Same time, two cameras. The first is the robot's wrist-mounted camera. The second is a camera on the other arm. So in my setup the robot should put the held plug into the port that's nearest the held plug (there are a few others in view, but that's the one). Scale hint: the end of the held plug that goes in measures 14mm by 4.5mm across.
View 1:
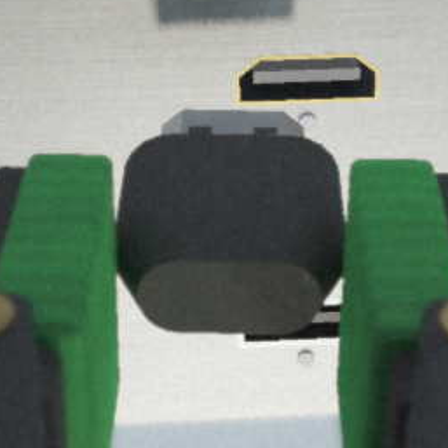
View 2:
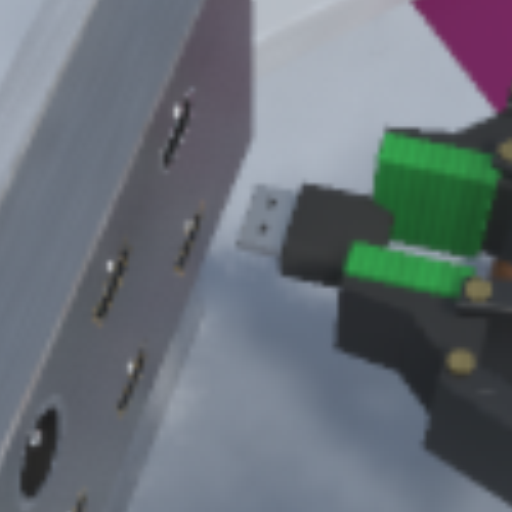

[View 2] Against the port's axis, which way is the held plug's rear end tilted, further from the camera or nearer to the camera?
further
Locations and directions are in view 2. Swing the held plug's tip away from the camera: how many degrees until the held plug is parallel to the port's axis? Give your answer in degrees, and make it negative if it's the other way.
1.7
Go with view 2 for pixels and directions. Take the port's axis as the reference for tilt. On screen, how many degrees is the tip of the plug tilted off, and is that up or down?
2.3°, down
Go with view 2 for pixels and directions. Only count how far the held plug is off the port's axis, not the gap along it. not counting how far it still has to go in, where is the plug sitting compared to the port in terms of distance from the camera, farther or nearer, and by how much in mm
farther, 4 mm
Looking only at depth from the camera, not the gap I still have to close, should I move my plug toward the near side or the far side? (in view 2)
Toward the near side.
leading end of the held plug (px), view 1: (232,128)
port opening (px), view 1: (307,79)
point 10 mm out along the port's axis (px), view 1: (316,126)
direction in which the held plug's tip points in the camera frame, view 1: [-0.01, -0.46, 0.89]
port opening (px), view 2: (189,242)
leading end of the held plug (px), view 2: (246,218)
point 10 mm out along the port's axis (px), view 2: (238,256)
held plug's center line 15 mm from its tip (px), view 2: (321,235)
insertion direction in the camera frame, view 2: [-0.95, -0.28, 0.14]
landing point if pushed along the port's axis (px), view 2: (202,207)
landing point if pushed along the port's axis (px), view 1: (229,87)
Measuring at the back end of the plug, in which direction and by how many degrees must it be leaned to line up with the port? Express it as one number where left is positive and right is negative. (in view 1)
-2.9°
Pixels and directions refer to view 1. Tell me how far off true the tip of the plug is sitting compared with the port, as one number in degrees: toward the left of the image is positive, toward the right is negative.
-2.9°
